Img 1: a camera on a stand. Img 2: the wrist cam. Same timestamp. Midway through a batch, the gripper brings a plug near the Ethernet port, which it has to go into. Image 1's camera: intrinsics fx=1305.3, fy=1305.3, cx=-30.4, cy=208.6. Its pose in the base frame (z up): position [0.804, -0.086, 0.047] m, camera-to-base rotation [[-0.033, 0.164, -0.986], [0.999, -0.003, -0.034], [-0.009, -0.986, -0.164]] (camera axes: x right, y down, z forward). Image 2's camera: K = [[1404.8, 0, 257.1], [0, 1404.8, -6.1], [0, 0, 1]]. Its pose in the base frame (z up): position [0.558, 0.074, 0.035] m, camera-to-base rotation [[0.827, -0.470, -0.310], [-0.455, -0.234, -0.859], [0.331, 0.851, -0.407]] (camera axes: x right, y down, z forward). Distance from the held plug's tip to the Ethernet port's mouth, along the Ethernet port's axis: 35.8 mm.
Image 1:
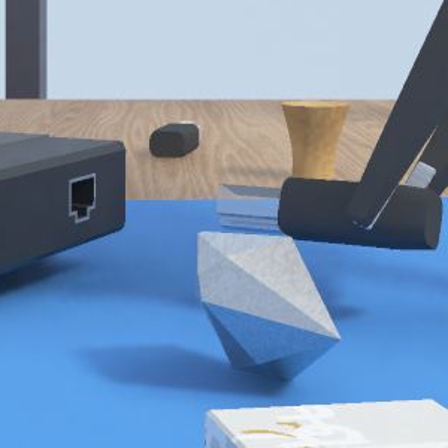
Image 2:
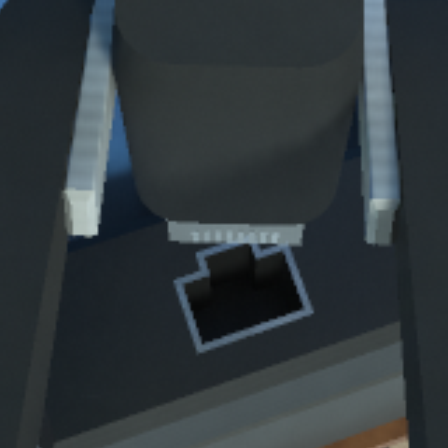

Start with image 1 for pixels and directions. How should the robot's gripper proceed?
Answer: Turn the plug 20.7° counterclockwise, as seen from its tail end. Shift the plug 0.6 mm down in the image and 1.0 mm towards the camera. Then guide it straight in.
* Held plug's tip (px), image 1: (225, 203)
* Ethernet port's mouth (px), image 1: (82, 194)
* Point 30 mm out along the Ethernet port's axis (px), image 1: (199, 203)
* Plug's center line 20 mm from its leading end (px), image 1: (311, 210)
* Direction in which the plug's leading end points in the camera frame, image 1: [-0.85, -0.08, 0.52]
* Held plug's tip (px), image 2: (236, 208)
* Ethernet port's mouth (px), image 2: (243, 296)
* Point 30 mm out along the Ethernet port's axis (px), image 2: (246, 218)
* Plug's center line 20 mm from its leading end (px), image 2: (237, 130)
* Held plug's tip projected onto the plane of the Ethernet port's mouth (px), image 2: (235, 303)
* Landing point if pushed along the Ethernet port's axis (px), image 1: (84, 192)

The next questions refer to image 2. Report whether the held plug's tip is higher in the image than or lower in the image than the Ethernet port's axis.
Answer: Lower

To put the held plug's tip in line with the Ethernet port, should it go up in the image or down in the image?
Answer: Up
